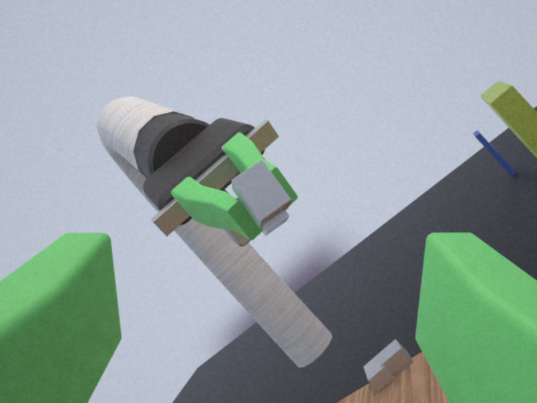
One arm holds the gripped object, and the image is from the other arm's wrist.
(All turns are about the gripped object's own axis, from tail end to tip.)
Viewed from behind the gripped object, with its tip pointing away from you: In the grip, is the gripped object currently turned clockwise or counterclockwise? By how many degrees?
Counterclockwise, 8°
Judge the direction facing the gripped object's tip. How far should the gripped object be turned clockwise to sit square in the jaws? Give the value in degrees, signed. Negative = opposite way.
-8
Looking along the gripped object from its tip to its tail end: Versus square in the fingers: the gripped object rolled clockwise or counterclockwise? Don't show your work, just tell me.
Clockwise
